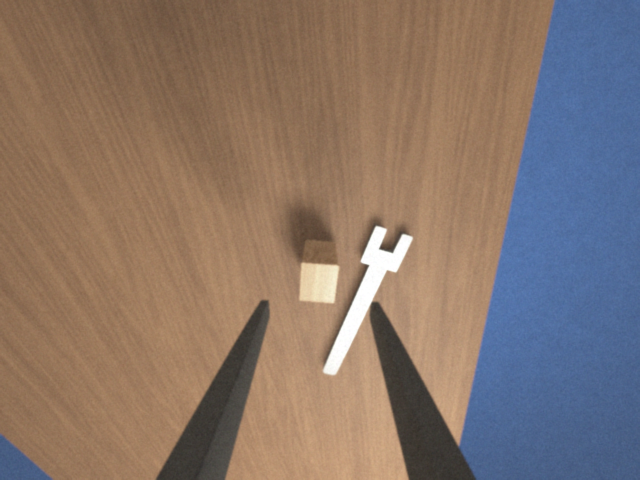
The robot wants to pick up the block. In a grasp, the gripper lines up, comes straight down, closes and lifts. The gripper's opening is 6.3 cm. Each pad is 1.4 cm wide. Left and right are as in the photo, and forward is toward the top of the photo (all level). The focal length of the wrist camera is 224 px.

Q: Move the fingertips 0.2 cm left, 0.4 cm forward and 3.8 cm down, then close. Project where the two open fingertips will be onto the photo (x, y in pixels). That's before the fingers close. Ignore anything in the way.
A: [276, 270] and [357, 271]

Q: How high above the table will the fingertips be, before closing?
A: 3.2 cm

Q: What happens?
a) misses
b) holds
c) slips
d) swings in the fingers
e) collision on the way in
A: b

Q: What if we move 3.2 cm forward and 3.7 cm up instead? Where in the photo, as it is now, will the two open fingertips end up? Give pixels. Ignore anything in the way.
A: [243, 305] and [394, 307]

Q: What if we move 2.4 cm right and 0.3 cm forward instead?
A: [306, 302] and [408, 304]
